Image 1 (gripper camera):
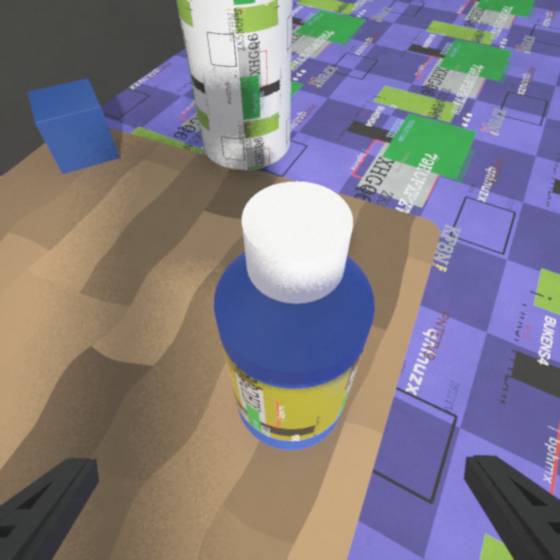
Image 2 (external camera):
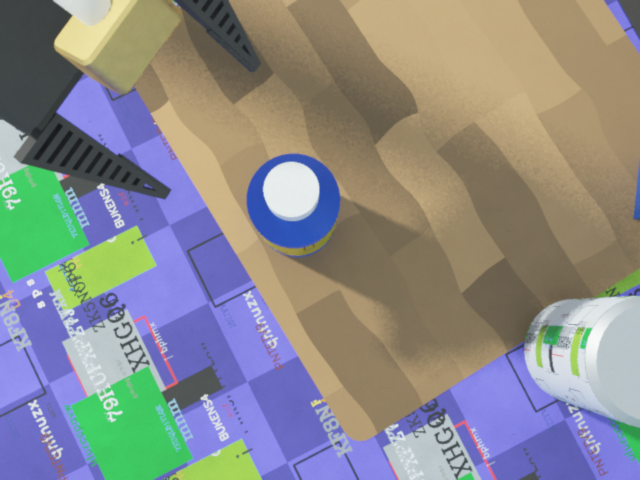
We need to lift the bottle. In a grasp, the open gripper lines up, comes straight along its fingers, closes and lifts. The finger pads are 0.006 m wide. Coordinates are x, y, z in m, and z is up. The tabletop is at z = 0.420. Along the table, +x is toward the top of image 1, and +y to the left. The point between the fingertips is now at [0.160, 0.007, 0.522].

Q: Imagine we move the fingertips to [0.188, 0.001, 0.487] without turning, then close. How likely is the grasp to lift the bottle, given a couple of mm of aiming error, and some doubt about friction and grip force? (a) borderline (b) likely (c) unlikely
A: c

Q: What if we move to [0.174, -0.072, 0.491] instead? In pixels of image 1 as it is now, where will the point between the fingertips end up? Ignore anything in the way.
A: [553, 439]

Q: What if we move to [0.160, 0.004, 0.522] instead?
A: [297, 468]
